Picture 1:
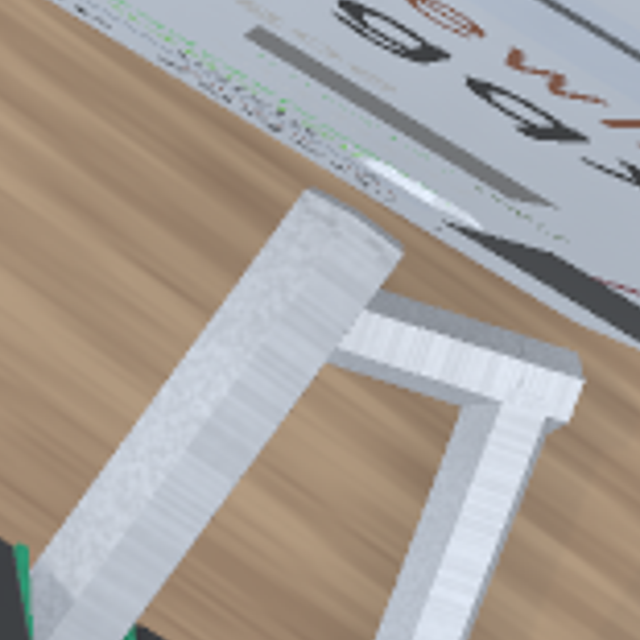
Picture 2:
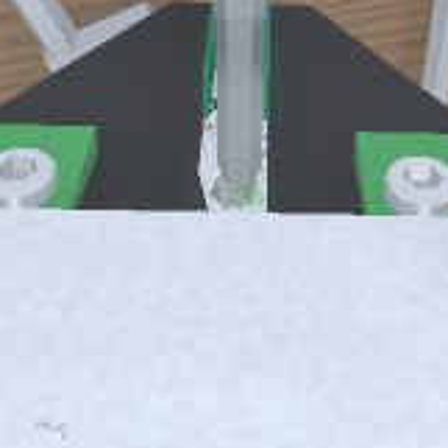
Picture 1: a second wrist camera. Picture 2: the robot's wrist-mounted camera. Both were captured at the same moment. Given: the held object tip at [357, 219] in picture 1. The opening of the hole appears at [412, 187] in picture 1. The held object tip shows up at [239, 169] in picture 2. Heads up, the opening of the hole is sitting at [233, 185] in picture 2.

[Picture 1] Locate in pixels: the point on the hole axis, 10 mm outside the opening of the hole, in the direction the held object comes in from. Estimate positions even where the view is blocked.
[304, 349]
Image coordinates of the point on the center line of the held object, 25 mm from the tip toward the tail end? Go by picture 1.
[78, 603]
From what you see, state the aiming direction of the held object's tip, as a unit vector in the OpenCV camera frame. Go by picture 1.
[0.58, -0.82, -0.06]
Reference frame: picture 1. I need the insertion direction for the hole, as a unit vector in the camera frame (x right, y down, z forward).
[0.52, -0.84, -0.14]
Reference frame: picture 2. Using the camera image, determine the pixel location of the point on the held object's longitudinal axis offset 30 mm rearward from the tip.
[240, 34]
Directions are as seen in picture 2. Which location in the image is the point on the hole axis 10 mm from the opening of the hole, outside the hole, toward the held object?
[227, 142]
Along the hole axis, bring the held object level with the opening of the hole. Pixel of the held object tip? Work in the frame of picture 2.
[240, 181]
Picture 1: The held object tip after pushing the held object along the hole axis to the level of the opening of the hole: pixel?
[388, 172]
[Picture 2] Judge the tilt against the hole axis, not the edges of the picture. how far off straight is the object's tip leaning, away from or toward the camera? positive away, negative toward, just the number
+4°
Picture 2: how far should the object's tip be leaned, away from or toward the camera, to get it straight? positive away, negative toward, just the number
-4°
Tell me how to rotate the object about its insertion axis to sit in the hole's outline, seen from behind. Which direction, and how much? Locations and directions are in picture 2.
Counterclockwise, 16 degrees
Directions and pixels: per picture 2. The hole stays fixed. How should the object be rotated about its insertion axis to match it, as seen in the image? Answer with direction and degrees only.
counterclockwise 16 degrees
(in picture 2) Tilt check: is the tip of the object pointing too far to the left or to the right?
left
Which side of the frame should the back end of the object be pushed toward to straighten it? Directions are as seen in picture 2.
Left
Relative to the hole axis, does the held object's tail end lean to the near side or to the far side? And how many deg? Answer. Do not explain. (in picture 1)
Near side, 5 deg
